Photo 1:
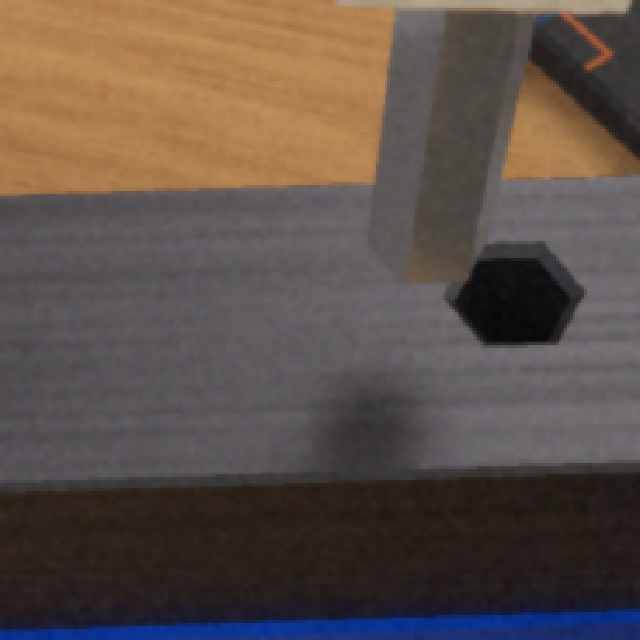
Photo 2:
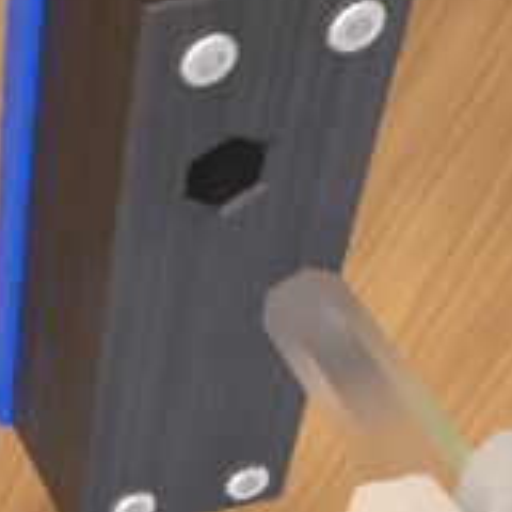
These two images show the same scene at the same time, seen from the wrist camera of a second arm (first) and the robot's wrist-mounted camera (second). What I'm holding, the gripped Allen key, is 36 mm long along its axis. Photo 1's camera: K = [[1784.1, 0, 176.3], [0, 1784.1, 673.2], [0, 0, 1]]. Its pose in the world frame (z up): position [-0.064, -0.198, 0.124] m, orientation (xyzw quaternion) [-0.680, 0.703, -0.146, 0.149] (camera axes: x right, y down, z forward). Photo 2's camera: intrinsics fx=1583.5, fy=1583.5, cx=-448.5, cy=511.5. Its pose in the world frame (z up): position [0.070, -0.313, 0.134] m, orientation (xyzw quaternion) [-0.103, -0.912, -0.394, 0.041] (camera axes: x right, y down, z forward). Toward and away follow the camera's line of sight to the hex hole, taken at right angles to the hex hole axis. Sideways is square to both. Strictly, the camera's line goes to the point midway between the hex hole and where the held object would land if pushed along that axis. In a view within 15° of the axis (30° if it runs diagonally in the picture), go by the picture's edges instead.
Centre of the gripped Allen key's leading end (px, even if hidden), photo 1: [427, 244]
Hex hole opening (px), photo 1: [514, 293]
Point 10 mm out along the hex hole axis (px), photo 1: [540, 195]
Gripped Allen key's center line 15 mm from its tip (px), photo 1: [458, 58]
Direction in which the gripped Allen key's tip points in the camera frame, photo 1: [0.02, 0.44, 0.90]
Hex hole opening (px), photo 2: [229, 176]
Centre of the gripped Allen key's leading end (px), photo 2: [299, 296]
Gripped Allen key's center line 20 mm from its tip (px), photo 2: [410, 455]
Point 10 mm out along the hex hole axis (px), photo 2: [283, 244]
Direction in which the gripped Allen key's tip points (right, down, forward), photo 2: [-0.12, -0.72, 0.68]
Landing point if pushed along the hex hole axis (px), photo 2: [249, 233]
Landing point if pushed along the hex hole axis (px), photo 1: [410, 335]

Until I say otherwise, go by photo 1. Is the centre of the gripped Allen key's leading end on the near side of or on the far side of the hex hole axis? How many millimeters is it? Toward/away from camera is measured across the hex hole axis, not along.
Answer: Near side, 4.8 mm

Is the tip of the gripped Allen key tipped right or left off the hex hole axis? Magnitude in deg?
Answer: Right, 1°

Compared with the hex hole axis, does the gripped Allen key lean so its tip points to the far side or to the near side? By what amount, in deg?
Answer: Near side, 2°

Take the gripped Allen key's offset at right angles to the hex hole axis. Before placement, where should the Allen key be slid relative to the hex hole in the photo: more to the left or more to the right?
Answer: It should be slid more to the right.

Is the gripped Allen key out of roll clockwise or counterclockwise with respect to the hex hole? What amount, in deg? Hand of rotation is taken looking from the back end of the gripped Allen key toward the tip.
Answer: Counterclockwise, 2°

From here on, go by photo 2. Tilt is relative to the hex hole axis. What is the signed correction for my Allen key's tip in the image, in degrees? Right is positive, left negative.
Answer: -2°

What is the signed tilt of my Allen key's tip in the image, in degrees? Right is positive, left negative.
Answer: 2°
